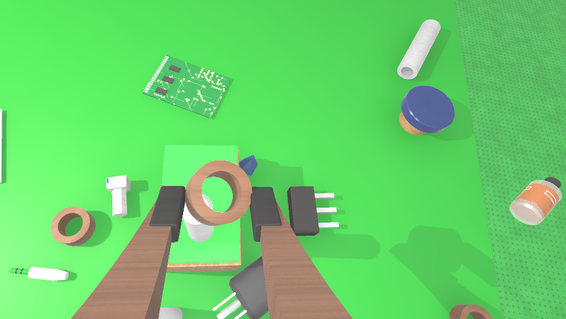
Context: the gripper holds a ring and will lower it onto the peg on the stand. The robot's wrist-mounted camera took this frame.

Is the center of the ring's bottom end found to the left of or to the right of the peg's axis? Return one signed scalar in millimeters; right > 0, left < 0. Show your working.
Leading end at [214, 195], peg at [196, 207]
Gap along the axis ≈ 17.6 mm
Pushed straight on, it lands at [214, 206]
Its miss has a component of 17.6 px right
Scale that way ≈ 2.06 px/mm
Offset = 17.6 / 2.06 = 8.5 mm
=> 8.5
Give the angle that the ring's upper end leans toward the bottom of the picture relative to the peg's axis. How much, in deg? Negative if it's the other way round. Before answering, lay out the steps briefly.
Leading end at [214, 195]
10 mm back along its center line: [220, 192]
If it were straight, that would be at [214, 188]
The difference has a component of 3.2 px toward the bottom of the picture
At about 2.32 px/mm, that's 3.2 / 2.32 = 1.4 mm
Its upper end leans asin(1.4 / 10) = 8° that way, so its leading end points toward the top of the picture
=> 8
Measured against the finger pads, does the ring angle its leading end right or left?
Left
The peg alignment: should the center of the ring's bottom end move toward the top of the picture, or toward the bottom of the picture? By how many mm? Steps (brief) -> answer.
Leading end at [214, 195], peg at [196, 207]
Gap along the axis ≈ 17.6 mm
Pushed straight on, it lands at [214, 206]
Its miss has a component of 1.9 px toward the top of the picture
Scale that way ≈ 2.02 px/mm
Offset = 1.9 / 2.02 = 0.9 mm
=> 0.9 mm down
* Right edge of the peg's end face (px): [208, 207]
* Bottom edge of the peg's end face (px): [195, 219]
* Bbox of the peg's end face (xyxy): [184, 195, 208, 219]
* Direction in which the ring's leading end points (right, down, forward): [-0.35, 0.28, 0.90]
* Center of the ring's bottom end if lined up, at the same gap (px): [194, 197]
